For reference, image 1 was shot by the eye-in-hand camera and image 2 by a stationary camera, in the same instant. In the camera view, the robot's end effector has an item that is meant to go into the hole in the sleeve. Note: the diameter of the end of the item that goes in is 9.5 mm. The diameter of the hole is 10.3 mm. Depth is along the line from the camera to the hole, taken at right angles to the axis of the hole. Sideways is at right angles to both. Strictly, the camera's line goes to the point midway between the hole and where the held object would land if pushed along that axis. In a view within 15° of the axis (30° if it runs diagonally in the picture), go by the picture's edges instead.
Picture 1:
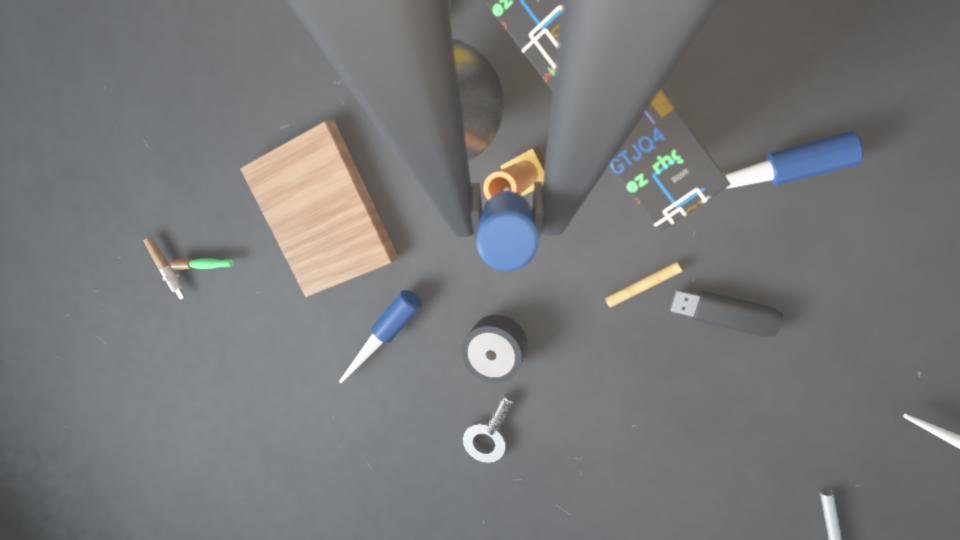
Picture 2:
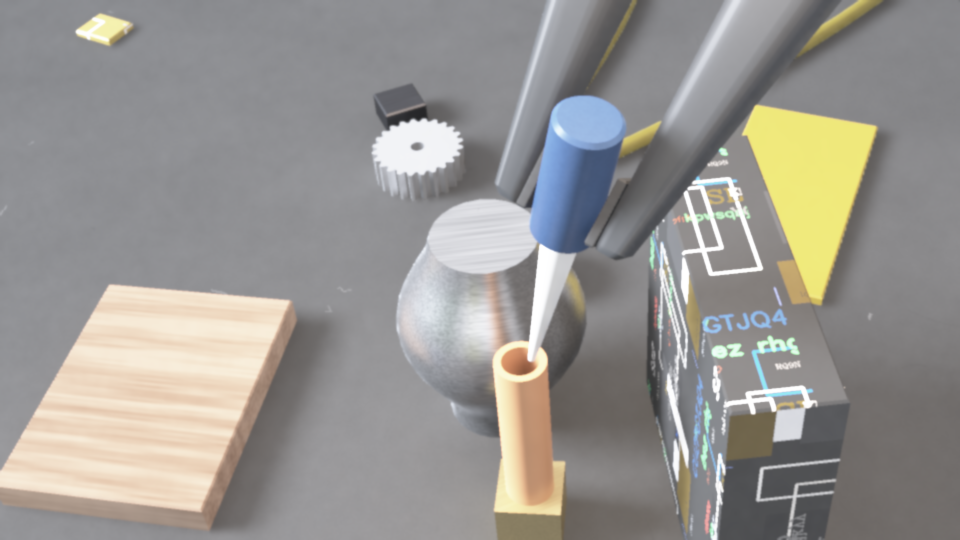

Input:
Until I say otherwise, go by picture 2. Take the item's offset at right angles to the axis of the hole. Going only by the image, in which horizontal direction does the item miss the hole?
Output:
Rightward

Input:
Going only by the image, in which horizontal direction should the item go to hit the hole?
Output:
Leftward

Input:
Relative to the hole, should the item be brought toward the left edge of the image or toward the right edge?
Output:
It should be brought toward the left edge.

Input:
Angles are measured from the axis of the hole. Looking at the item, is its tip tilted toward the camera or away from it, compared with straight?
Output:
away

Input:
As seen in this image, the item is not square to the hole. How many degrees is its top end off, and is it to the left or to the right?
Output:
10 degrees, to the right

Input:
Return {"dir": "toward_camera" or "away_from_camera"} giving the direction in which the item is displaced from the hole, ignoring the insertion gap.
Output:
{"dir": "toward_camera"}

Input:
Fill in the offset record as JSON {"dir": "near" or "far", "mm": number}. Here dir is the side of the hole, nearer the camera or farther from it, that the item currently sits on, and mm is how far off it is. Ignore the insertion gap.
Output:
{"dir": "near", "mm": 2.2}

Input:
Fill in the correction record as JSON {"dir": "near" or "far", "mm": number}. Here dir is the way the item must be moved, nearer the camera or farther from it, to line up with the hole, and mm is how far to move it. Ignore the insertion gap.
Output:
{"dir": "far", "mm": 2.2}
